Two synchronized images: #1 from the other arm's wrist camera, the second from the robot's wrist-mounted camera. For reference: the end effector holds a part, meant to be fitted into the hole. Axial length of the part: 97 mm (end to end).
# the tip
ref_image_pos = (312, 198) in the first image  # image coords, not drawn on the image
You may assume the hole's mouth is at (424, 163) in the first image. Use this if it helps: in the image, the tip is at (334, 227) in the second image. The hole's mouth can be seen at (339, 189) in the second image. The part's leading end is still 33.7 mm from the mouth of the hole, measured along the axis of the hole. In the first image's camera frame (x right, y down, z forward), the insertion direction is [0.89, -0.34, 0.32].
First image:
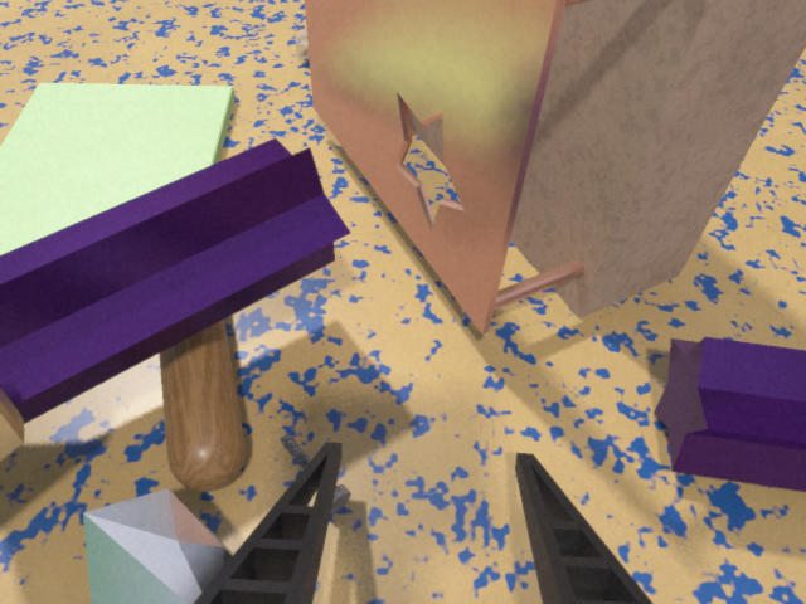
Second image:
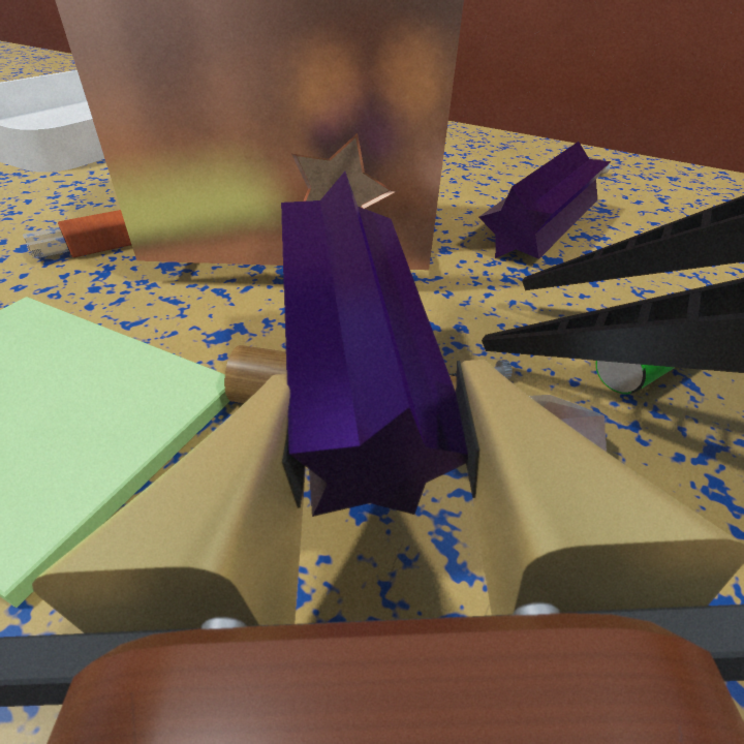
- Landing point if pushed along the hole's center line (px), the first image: (424, 164)
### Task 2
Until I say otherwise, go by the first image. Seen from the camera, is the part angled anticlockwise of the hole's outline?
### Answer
Yes
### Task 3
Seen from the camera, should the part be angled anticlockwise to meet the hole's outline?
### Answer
No
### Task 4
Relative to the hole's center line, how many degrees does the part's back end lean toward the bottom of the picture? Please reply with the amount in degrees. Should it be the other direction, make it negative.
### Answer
8
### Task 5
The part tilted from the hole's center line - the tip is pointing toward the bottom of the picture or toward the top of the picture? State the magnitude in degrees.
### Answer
8 deg up
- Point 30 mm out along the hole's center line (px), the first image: (325, 194)
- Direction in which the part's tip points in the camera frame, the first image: [0.81, -0.47, 0.35]
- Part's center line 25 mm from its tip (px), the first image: (225, 239)
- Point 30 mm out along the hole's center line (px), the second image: (335, 222)
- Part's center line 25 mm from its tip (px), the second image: (342, 268)
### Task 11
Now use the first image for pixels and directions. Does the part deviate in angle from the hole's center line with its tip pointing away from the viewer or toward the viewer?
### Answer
Away
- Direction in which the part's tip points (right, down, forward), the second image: [-0.15, -0.69, 0.70]
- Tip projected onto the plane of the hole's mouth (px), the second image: (339, 189)
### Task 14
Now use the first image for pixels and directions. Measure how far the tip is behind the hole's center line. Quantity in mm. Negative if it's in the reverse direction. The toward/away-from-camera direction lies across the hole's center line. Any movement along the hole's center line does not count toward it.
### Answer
0.0
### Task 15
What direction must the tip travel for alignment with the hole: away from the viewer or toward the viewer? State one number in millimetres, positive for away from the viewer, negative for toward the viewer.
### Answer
0.0
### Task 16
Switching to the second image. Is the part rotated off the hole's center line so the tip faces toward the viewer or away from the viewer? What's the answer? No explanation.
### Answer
Toward
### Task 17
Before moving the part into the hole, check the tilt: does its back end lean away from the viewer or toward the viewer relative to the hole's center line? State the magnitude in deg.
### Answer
2 deg away
